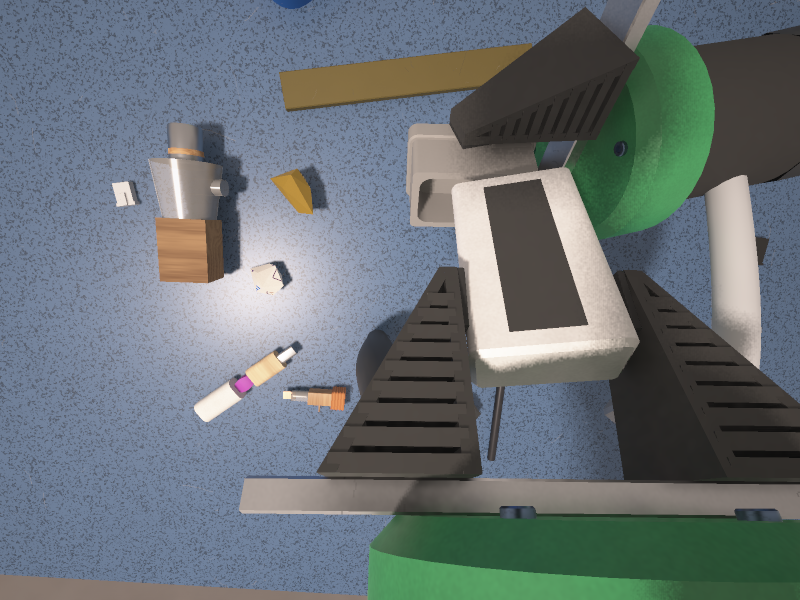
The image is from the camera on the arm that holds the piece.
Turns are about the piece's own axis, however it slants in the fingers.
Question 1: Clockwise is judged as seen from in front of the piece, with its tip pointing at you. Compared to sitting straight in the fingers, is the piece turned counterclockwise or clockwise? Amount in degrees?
Clockwise, 13°

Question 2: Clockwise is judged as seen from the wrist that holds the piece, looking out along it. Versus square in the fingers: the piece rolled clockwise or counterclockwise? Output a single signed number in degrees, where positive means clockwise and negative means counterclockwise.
-13
